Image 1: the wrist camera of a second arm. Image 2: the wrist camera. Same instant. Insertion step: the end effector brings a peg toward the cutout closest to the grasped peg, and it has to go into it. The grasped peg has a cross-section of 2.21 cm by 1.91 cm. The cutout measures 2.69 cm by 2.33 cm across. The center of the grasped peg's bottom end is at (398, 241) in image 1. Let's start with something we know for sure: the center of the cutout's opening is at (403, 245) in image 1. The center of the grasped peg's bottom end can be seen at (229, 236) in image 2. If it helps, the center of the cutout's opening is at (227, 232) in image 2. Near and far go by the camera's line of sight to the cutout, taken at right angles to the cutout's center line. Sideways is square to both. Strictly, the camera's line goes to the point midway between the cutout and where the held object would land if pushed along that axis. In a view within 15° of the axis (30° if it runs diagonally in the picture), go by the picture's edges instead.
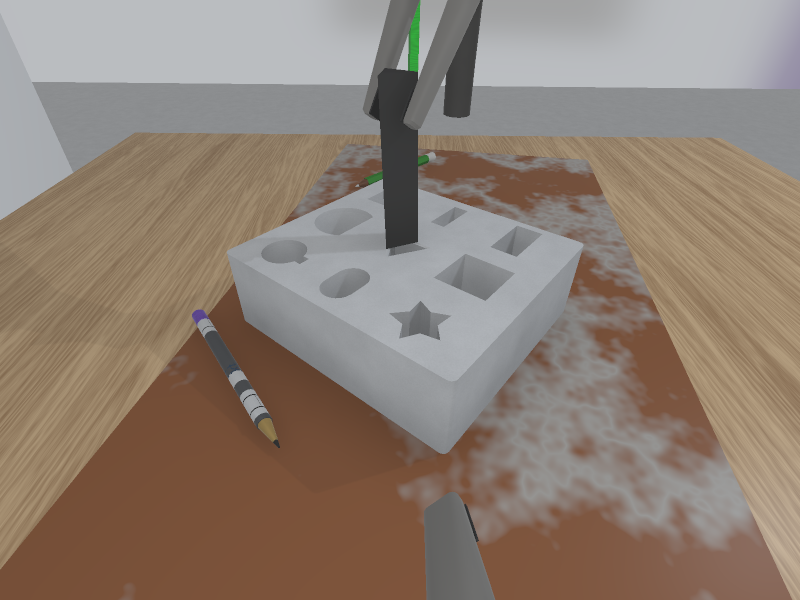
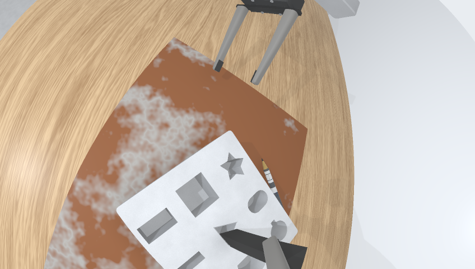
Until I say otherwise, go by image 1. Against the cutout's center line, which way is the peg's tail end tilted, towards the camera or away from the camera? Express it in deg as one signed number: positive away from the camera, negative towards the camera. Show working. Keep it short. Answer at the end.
Leading end at (398, 241)
50 mm back along its center line: (396, 165)
If it were straight, that would be at (399, 166)
The difference has a component of 0.5 px away from the camera
At about 0.63 px/mm, that's 0.5 / 0.63 = 0.8 mm
Its tail end leans asin(0.8 / 50) = 1° that way, so its leading end points towards the camera
Answer: 1
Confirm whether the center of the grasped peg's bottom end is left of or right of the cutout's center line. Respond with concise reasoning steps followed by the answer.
Leading end at (398, 241), cutout at (403, 245)
Gap along the axis ≈ 0.5 mm
Pushed straight in, it lands at (398, 241)
Its miss has a component of 4.8 px left
Scale that way ≈ 1.54 px/mm
Offset = 4.8 / 1.54 = 3.1 mm
Answer: left
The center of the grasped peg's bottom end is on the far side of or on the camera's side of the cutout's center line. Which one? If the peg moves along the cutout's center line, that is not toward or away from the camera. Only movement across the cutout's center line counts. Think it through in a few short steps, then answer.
Image 1: leading end at (398, 241), cutout at (403, 245)
Image 2: leading end at (229, 236), cutout at (227, 232)
Let g be the gap along the axis, d the offset away from image 1's camera, and s the offset to the right in image 1
s ≈ -3.1 mm
In image 1 it looks 2.9 mm out along the axis: 0.86 g + 0.51 d = 2.9
In image 2 it looks 4.2 mm across the axis (down is positive): 0.98 d + 0.2 s = 4.2
Solving: g = 0.5 mm, d = 4.9 mm
Answer: far side
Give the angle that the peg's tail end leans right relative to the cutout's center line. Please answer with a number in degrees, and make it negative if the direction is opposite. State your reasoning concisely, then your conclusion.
Leading end at (398, 241)
50 mm back along its center line: (396, 165)
If it were straight, that would be at (399, 166)
The difference has a component of 2.9 px left
At about 1.71 px/mm, that's 2.9 / 1.71 = 1.7 mm
Its tail end leans asin(1.7 / 50) = 2° that way, so its leading end points right
Answer: -2
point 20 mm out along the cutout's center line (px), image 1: (403, 217)
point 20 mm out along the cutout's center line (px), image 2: (236, 235)
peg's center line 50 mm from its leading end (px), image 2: (256, 247)
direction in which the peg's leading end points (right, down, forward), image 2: [-0.50, 0.24, 0.83]
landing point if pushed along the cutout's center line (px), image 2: (228, 236)
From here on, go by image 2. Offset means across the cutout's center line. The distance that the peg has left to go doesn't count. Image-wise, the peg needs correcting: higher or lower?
Higher
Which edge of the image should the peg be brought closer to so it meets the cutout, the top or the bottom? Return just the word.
top
